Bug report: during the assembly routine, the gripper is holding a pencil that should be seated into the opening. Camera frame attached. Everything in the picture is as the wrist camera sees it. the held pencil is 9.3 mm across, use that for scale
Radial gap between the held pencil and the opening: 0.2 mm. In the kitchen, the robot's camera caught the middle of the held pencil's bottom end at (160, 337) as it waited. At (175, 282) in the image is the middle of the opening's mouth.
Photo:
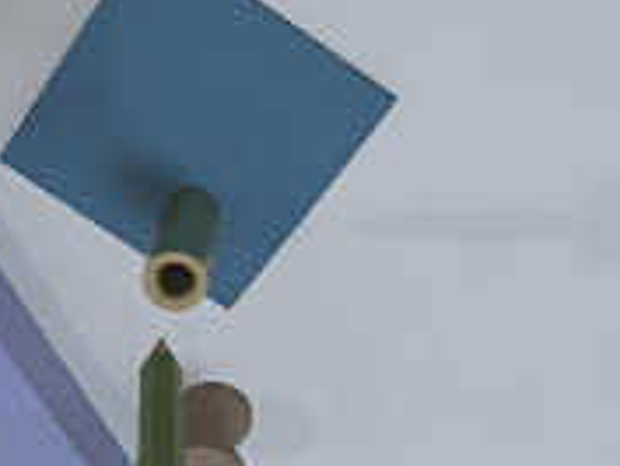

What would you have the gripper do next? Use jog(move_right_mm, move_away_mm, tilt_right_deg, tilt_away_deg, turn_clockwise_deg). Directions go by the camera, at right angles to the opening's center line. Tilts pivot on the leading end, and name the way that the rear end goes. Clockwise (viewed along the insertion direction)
jog(0.1, 0.0, -6, 5, 0)
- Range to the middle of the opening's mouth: 28.1 cm
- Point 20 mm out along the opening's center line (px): (165, 319)
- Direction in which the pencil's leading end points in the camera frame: [0.06, -0.30, 0.95]
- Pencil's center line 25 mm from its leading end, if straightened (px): (146, 395)
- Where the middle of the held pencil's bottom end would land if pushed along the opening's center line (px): (174, 282)
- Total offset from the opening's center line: 0.1 mm
